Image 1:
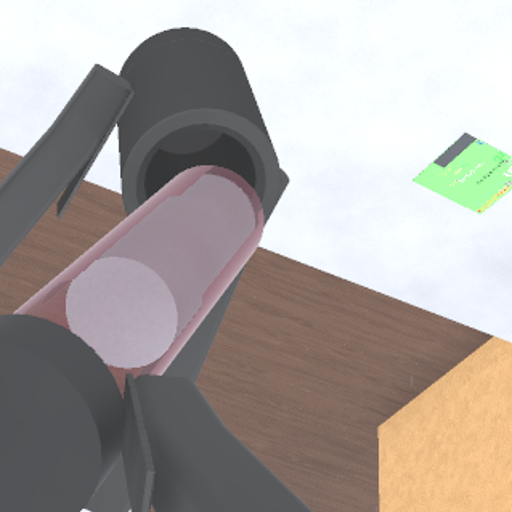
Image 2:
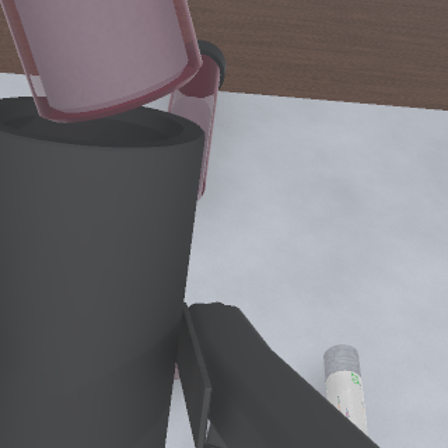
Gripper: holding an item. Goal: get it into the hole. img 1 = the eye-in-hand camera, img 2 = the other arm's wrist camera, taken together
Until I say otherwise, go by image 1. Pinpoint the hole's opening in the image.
(200, 186)
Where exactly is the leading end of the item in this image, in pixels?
(210, 218)
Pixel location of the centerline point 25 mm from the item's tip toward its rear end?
(179, 251)
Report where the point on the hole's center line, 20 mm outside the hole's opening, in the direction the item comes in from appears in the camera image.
(209, 224)
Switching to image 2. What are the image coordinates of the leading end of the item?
(121, 93)
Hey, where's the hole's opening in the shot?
(87, 119)
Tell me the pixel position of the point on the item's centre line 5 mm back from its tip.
(111, 59)
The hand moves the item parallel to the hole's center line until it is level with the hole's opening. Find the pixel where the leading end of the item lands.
(118, 127)
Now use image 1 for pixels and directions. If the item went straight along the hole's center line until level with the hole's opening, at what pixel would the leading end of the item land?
(208, 209)
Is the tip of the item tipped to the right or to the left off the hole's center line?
Right
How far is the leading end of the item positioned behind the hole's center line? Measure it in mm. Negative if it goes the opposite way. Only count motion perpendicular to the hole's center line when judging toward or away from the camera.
6.0
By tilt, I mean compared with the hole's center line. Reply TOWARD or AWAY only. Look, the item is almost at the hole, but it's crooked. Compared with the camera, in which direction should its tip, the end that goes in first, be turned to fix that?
TOWARD
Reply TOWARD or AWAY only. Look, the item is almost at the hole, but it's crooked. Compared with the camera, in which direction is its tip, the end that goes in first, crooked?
AWAY
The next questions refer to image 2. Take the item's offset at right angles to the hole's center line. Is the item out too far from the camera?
No
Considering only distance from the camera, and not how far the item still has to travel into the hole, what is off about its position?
It is too close to the camera
